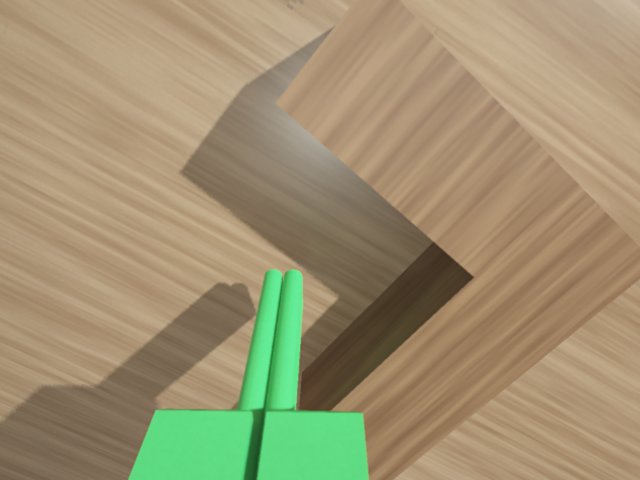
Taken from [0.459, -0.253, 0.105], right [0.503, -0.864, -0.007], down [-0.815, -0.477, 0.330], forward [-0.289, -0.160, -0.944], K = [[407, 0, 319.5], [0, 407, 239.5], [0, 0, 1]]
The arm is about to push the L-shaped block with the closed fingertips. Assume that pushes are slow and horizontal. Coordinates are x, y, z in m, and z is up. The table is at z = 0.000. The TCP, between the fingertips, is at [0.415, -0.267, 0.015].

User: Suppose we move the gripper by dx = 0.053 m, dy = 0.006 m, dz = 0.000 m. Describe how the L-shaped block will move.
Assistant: It slides, and turns clockwise by about 20° (seen from above).

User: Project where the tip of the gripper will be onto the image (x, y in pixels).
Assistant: [381, 74]

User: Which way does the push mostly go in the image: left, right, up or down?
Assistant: up

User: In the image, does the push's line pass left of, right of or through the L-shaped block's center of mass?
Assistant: Left of it

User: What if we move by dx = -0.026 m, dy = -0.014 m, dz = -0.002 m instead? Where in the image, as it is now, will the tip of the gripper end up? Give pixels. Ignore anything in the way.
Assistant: [283, 382]

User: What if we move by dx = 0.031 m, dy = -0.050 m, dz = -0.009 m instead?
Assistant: [507, 271]
